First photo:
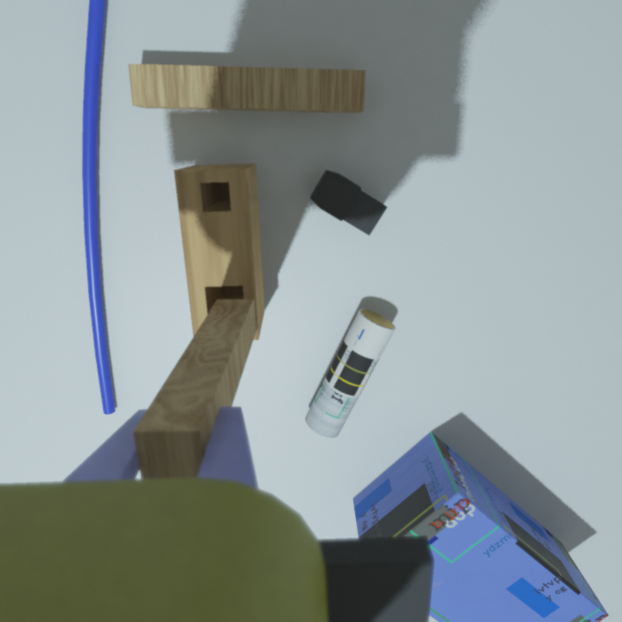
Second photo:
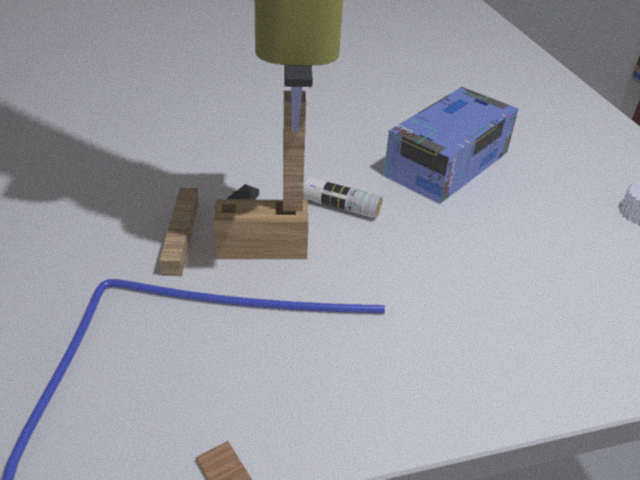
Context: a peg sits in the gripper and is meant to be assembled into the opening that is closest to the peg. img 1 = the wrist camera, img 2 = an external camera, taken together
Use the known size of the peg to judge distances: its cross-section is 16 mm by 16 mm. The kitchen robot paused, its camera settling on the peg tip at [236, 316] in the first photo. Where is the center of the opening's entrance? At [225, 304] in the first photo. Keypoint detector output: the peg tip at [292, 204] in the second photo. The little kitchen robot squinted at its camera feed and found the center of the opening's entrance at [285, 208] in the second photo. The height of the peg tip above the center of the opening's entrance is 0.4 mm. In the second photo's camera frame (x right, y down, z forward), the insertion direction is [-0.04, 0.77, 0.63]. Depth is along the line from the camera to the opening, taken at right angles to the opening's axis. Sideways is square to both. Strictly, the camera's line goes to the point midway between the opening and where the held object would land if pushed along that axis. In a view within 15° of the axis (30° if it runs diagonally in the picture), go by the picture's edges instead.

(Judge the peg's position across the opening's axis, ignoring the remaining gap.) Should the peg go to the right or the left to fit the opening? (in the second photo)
It should go to the left.
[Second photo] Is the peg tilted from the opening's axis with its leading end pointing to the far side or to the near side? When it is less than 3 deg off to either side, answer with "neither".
neither
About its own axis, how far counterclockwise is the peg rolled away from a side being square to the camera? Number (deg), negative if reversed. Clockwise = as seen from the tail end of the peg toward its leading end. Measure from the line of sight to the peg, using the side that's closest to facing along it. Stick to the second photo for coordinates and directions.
+1.6
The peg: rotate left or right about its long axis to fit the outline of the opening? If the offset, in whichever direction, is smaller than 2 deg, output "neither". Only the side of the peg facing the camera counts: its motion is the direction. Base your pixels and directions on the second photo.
neither
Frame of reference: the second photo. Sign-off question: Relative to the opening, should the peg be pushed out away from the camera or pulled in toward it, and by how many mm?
In toward the camera, 5 mm
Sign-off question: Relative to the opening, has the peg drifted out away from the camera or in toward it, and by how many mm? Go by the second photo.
Out away from the camera, 5 mm
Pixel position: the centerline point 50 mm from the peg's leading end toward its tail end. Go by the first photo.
[212, 367]
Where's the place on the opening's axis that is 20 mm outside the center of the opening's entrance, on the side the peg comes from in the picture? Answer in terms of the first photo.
[217, 320]
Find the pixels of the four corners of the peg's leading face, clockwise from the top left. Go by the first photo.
[217, 299], [253, 298], [255, 332], [220, 333]
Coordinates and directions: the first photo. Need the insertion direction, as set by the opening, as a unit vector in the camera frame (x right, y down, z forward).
[-0.02, -0.34, 0.94]
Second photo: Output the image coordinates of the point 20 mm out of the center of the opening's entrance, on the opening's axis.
[285, 188]
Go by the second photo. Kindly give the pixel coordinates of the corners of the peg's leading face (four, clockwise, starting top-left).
[282, 198], [302, 198], [302, 211], [282, 211]
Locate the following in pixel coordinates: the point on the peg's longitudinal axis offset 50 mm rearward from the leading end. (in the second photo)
[293, 153]
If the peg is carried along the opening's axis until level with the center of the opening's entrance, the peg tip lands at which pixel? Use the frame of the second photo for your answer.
[292, 205]
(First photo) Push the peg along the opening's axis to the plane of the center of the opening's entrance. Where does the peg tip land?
[236, 316]
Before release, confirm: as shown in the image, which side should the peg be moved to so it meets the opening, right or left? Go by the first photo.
Left
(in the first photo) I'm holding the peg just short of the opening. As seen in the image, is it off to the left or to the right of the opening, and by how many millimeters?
To the right, 7 mm
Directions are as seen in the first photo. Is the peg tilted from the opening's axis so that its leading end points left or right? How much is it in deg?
right, 1.9 deg
